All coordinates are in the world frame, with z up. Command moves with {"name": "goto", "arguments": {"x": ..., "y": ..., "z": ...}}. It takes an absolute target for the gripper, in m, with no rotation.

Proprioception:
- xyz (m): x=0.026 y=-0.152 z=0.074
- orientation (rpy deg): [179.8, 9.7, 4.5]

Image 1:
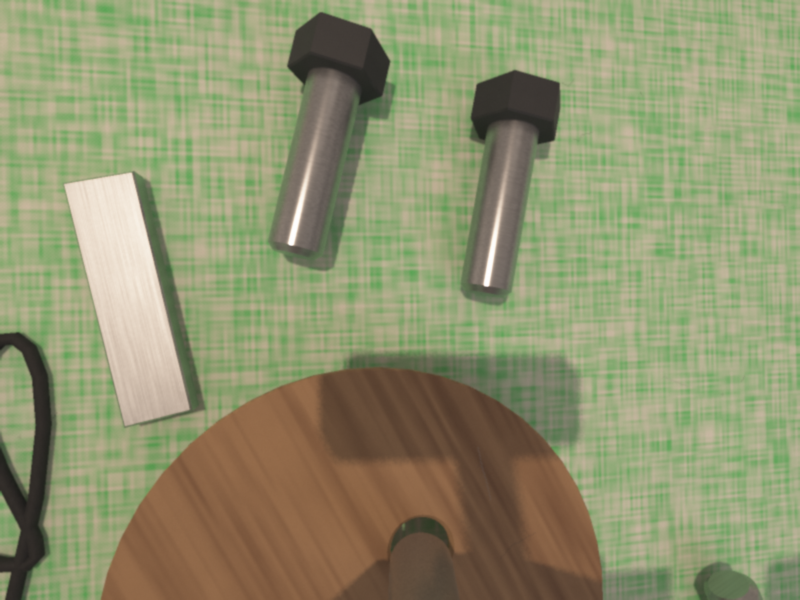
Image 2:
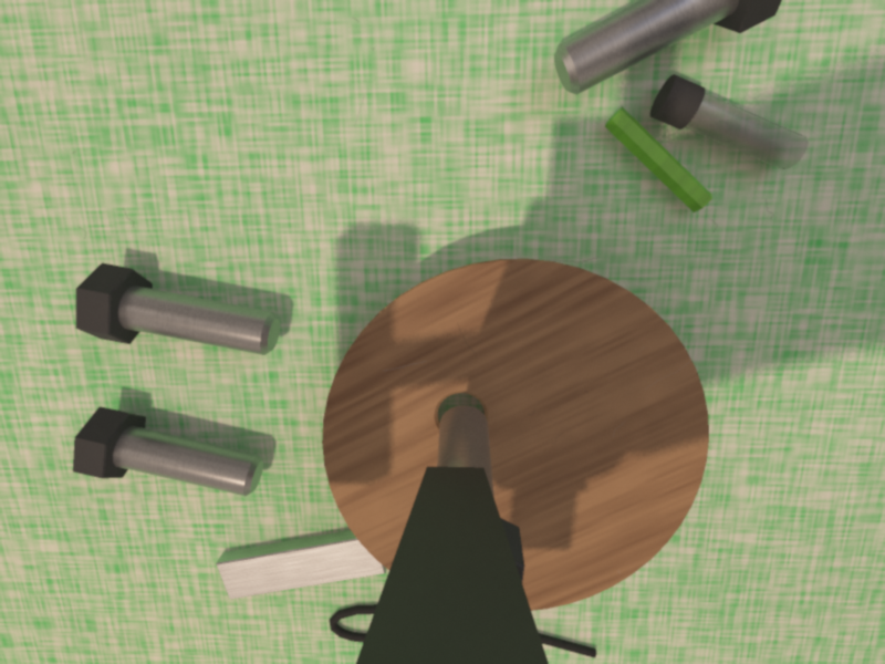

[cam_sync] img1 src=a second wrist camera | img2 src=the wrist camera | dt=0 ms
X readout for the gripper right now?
0.026 m

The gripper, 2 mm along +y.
{"name": "goto", "arguments": {"x": 0.026, "y": -0.150, "z": 0.074}}
